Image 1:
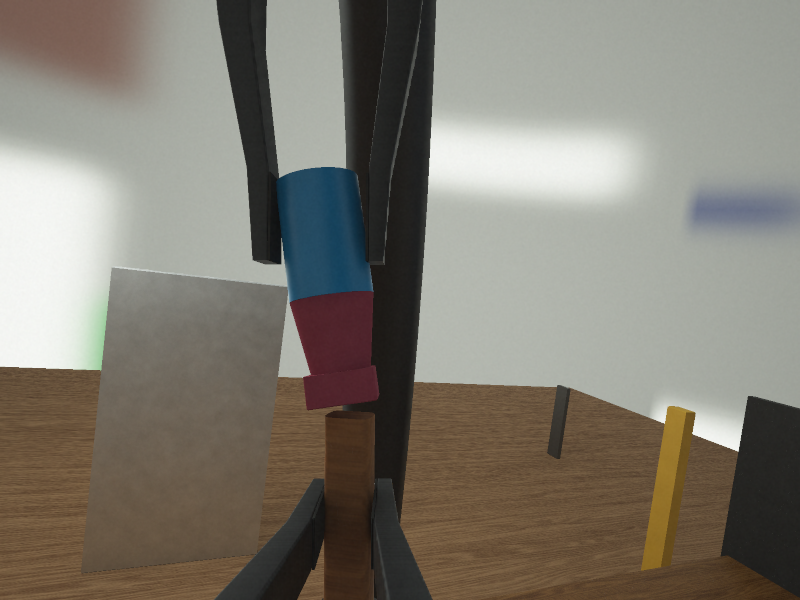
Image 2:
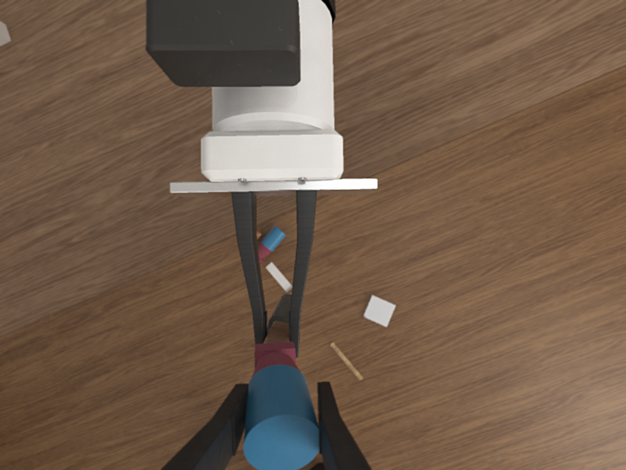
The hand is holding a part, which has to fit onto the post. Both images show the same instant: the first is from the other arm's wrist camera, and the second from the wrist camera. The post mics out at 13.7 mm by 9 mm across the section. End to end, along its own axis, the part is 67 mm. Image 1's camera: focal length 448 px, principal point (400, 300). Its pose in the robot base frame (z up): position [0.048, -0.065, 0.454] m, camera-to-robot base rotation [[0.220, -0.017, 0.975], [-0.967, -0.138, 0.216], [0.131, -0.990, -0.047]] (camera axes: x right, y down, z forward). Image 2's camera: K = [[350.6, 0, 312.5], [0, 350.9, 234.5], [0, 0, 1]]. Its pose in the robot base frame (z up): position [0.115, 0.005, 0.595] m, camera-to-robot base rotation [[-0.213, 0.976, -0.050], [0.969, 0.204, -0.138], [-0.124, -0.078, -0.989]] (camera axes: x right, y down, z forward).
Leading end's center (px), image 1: (345, 402)
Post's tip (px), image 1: (350, 414)
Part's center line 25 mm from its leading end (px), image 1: (334, 317)
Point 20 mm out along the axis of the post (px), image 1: (350, 346)
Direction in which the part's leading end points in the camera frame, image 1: [0.14, 0.98, -0.11]
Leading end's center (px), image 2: (274, 356)
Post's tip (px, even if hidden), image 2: (272, 355)
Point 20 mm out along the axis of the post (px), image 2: (267, 369)
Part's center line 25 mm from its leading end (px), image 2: (276, 380)
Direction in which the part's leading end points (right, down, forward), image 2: [-0.15, -0.07, 0.99]
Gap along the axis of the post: 3.8 mm
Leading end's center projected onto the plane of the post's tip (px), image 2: (275, 354)
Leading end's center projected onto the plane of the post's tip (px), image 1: (344, 415)
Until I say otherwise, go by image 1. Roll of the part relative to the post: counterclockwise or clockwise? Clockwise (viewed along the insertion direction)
Counterclockwise
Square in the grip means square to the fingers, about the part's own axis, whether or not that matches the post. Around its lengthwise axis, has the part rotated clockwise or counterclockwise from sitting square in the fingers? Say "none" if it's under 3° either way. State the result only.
none
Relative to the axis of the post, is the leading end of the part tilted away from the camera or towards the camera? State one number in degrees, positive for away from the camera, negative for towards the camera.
-6
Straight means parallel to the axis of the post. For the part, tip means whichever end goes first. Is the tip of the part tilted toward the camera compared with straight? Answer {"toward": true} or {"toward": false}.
{"toward": true}
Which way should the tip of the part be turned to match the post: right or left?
Left
